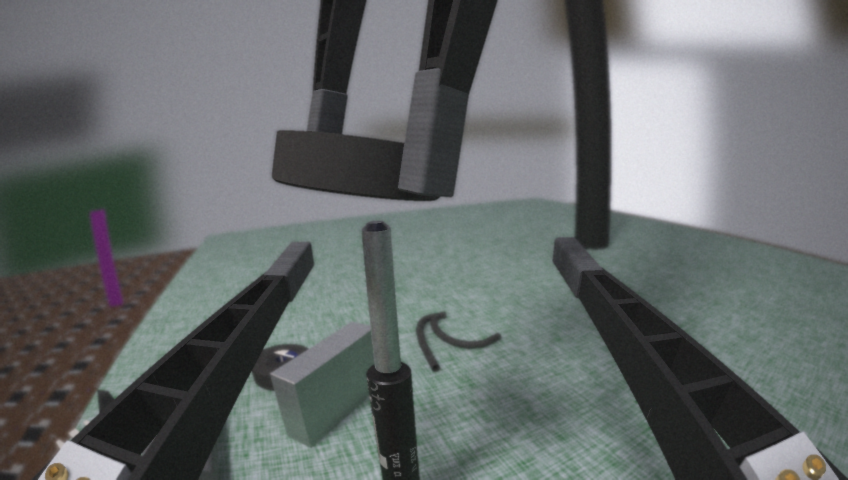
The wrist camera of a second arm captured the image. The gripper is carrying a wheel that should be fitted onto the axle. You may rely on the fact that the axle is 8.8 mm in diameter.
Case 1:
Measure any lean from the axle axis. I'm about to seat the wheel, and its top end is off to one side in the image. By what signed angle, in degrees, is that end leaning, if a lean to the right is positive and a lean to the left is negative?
11°
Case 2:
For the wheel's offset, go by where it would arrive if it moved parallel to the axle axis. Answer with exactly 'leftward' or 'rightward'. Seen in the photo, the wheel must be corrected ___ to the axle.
rightward
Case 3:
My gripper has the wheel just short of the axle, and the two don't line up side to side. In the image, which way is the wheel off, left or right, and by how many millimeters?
Left, 5.0 mm
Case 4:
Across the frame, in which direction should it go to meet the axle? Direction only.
right
